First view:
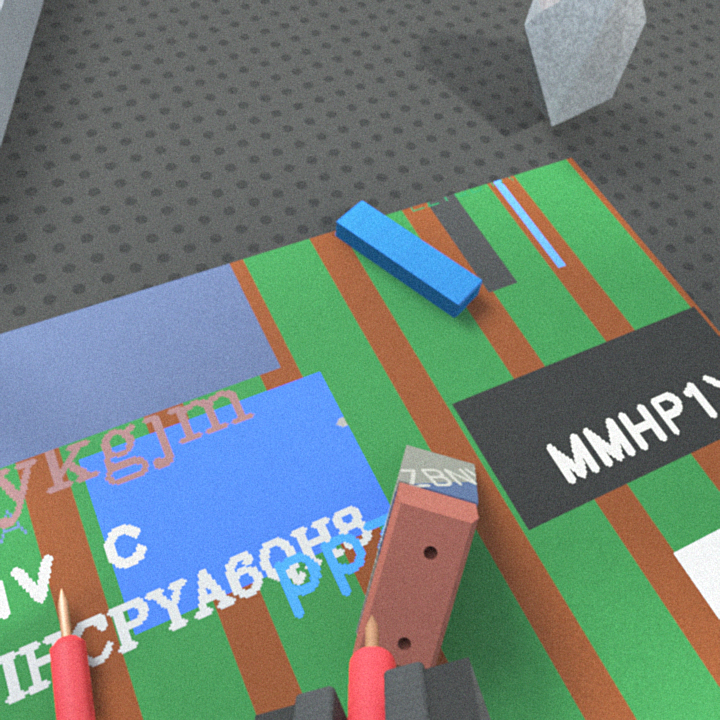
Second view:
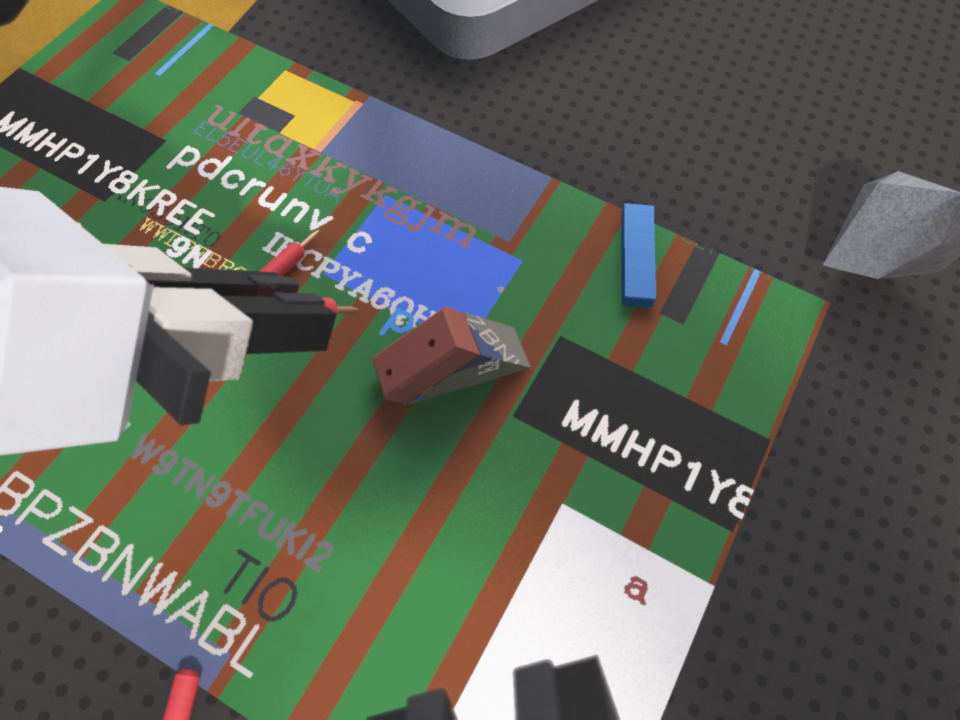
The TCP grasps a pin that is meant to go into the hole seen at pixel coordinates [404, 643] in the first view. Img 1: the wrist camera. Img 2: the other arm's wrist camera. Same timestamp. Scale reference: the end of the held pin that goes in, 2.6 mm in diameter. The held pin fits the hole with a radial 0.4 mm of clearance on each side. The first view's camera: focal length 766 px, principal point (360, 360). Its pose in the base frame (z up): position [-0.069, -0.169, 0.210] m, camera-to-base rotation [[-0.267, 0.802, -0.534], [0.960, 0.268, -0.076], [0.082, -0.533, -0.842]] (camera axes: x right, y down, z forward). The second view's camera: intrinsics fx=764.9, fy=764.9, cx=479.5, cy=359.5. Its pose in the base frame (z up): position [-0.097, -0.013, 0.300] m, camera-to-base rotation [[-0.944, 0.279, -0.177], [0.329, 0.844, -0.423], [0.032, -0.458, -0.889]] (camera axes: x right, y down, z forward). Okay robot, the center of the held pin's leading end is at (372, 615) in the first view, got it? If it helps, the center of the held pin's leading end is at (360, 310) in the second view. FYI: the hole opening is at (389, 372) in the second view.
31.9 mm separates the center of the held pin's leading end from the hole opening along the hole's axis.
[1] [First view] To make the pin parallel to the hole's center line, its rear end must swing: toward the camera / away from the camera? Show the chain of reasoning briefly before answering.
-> Leading end at (372, 615)
20 mm back along its center line: (372, 686)
If it were straight, that would be at (362, 660)
The difference has a component of 25.1 px away from the camera
At about 5.46 px/mm, that's 25.1 / 5.46 = 4.6 mm
Its rear end leans asin(4.6 / 20) = 13° that way, so its leading end points toward the camera
Answer: Toward

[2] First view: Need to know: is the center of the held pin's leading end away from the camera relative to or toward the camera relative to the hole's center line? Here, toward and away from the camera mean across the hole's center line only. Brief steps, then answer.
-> The first view: leading end at (372, 615), hole at (404, 643)
The second view: leading end at (360, 310), hole at (389, 372)
Let g be the gap along the axis, d the offset away from the first view's camera, and s the offset to the right in the first view
s ≈ -7.9 mm
In the first view it looks -4.6 mm out along the axis: 0.41 g + 0.91 d + 0.04 s = -4.6
In the second view it looks 16.6 mm out along the axis: 0.67 g + 0.48 d - 0.57 s = 16.6
Solving: g = 31.6 mm, d = -19.0 mm
Answer: Toward

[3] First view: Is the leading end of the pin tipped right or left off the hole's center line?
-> Left

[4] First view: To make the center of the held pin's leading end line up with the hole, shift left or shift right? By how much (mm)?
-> Right, 7.9 mm
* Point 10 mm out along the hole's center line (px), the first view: (402, 662)
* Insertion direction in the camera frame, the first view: [0.10, -0.07, 0.99]
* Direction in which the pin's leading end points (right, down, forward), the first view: [0.01, -0.31, 0.95]
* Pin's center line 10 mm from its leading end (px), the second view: (339, 310)
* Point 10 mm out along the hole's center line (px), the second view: (372, 367)
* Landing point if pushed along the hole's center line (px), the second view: (413, 329)
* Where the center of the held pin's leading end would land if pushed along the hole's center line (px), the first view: (382, 563)

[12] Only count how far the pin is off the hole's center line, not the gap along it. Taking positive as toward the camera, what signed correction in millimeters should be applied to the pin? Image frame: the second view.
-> -5.4 mm

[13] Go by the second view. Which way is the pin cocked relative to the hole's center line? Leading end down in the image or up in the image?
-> Up
